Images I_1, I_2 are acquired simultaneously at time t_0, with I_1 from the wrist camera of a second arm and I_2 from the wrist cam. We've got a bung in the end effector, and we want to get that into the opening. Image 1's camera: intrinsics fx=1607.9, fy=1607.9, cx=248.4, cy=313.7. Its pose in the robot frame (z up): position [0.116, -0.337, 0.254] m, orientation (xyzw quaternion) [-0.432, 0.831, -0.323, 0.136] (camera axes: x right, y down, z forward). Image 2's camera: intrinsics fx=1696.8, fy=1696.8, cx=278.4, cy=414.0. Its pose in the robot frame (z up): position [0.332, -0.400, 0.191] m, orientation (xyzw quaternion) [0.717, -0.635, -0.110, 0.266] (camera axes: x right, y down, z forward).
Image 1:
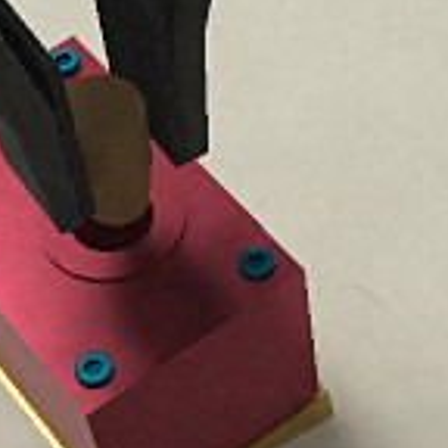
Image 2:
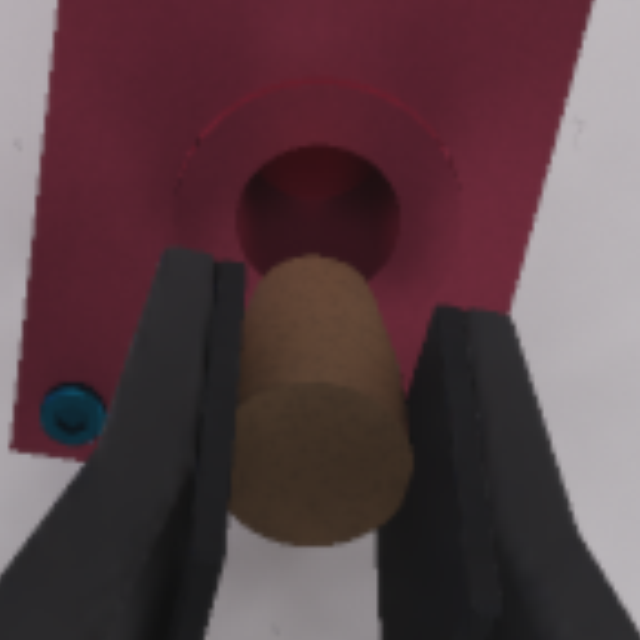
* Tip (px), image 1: (117, 198)
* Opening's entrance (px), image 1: (111, 217)
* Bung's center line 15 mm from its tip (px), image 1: (104, 141)
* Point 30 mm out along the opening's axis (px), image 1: (78, 96)
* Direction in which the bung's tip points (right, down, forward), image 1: [0.06, 0.52, 0.85]
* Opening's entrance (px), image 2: (318, 222)
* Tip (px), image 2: (312, 311)
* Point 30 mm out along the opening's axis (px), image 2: (323, 395)
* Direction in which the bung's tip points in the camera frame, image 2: [0.02, -0.56, 0.83]
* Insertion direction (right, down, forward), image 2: [0.01, -0.50, 0.86]
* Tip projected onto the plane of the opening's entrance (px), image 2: (311, 265)
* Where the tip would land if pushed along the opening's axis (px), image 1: (126, 232)
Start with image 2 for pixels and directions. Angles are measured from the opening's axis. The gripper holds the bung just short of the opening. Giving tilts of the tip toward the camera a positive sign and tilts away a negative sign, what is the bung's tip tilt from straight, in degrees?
+4°
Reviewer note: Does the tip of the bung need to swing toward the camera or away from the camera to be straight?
The tip needs to swing 4° away from the camera.
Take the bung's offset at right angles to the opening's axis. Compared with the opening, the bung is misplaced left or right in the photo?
Left
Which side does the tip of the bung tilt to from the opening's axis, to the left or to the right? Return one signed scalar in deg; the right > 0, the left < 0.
1
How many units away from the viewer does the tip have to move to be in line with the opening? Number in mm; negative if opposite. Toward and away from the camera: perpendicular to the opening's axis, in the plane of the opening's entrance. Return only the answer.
-4.0
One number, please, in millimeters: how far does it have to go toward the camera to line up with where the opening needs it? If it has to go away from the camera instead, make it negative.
+4.0 mm
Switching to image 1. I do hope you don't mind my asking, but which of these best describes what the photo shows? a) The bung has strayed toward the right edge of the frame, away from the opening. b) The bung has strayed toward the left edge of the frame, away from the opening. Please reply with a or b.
a
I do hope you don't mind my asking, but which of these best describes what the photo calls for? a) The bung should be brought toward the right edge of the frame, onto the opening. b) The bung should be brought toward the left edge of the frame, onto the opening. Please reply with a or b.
b
